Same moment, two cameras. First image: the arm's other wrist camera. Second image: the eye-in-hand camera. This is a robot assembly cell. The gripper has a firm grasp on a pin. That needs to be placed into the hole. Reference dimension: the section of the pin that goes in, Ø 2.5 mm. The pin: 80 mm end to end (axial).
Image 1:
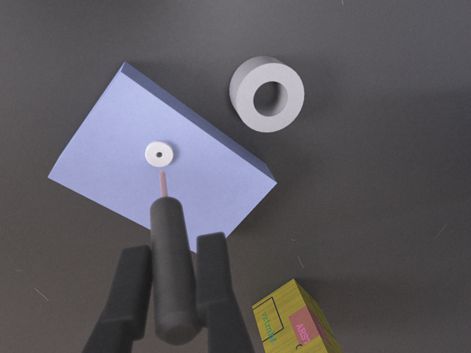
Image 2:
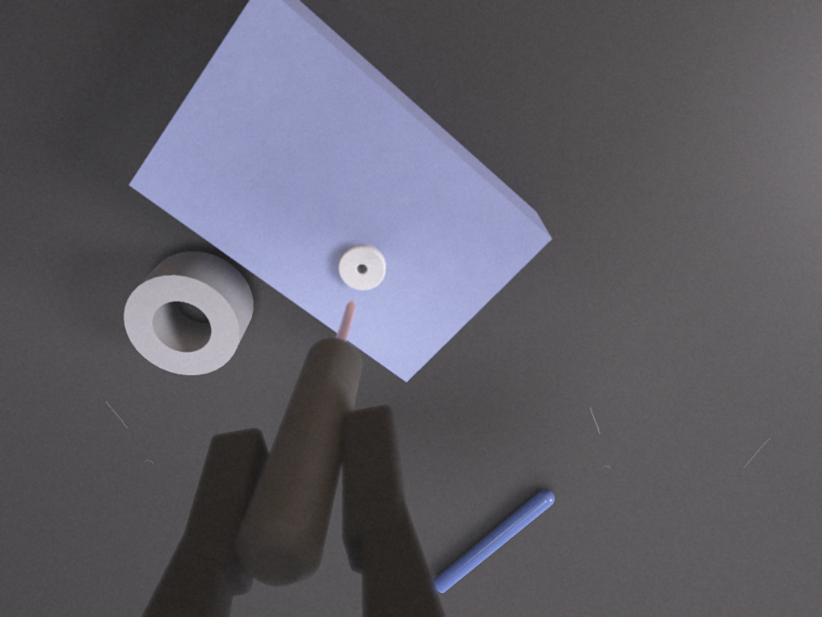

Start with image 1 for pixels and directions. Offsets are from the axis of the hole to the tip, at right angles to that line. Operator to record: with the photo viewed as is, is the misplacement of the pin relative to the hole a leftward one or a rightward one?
Rightward
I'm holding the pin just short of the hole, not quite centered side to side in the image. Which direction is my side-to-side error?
Rightward.
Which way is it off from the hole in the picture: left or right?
Right
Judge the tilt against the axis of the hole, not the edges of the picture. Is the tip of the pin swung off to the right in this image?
No.
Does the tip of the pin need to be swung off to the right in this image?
Yes.
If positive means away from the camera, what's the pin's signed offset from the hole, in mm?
-0.9 mm
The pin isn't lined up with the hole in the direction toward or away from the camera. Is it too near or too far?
Too near
